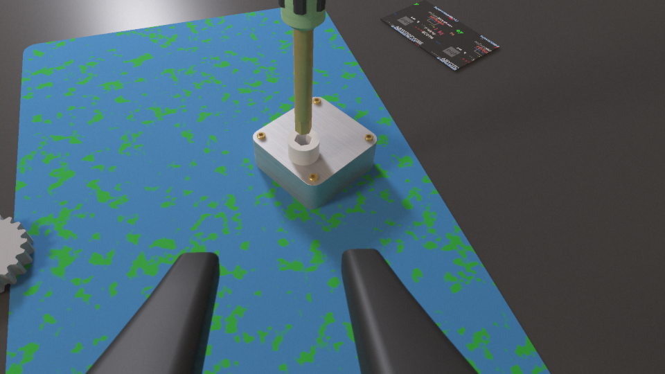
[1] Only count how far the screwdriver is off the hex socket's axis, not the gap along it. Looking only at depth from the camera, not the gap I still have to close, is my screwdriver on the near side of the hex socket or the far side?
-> It's on the near side.

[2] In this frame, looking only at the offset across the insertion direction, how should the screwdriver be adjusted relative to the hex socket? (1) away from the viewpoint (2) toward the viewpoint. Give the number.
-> 1
